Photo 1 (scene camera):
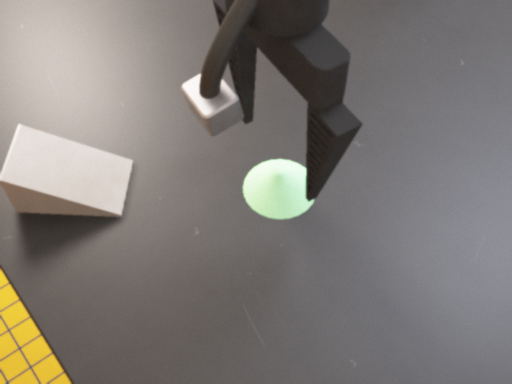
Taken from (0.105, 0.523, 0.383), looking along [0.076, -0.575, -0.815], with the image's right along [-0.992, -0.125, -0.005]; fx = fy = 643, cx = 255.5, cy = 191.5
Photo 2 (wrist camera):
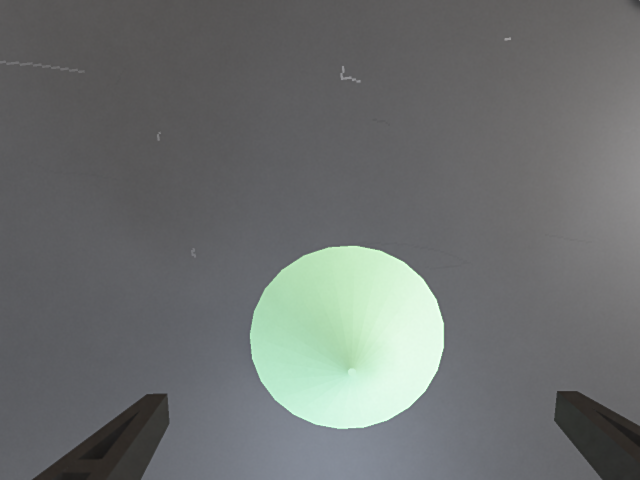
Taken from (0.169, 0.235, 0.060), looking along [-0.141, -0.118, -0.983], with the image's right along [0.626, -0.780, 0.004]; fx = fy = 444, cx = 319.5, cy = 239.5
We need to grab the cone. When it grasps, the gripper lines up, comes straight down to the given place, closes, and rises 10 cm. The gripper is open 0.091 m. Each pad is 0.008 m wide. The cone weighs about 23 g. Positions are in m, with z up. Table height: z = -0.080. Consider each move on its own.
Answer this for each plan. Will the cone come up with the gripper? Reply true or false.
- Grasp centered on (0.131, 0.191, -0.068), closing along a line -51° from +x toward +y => false
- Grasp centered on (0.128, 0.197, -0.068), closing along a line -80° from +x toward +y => false
